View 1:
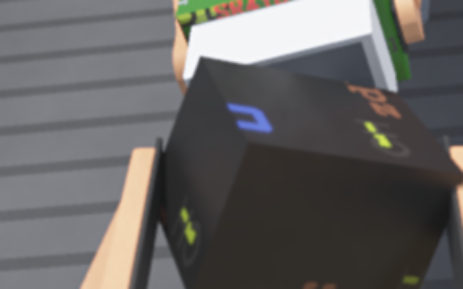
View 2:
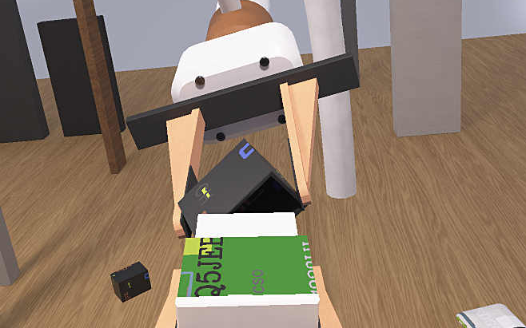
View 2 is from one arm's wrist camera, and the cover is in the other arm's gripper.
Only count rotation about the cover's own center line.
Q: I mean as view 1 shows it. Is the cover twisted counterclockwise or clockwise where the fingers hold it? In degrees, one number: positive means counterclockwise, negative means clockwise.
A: -21

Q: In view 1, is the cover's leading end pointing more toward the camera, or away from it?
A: away
